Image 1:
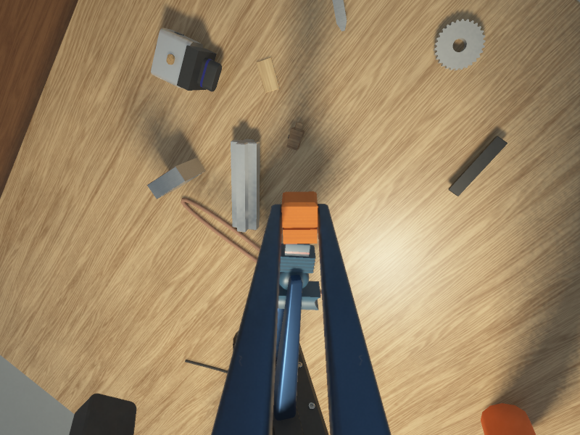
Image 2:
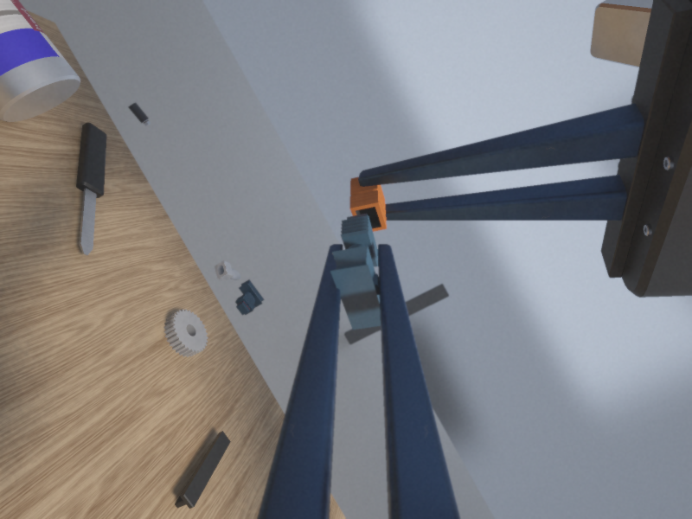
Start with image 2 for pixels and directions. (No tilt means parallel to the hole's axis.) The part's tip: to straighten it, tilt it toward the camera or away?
Toward, by 6°.

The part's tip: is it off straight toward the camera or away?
Away, by 6°.

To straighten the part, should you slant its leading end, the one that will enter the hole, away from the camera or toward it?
toward

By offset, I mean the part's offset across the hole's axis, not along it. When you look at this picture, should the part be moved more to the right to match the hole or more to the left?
right

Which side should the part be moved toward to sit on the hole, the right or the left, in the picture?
right

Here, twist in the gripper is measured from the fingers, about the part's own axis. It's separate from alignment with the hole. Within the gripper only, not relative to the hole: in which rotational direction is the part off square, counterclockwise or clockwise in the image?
Counterclockwise

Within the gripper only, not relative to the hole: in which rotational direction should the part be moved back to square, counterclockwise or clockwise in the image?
Clockwise
